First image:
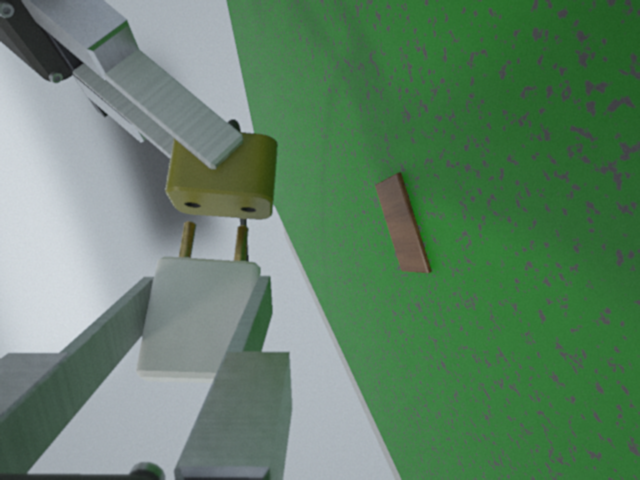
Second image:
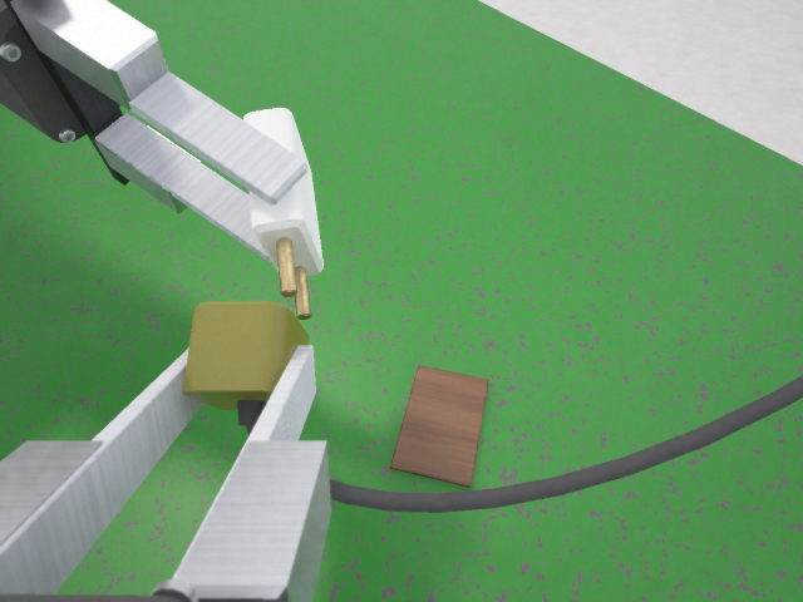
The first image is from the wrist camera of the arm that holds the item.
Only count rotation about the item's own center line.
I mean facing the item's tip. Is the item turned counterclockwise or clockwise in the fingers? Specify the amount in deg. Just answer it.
counterclockwise, 9.8°
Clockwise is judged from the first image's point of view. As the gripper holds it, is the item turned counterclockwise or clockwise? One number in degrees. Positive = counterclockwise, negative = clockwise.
-9.8
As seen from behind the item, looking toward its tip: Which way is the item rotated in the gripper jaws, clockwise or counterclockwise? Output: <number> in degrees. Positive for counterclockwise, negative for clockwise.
-9.8
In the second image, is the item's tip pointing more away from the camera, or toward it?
toward
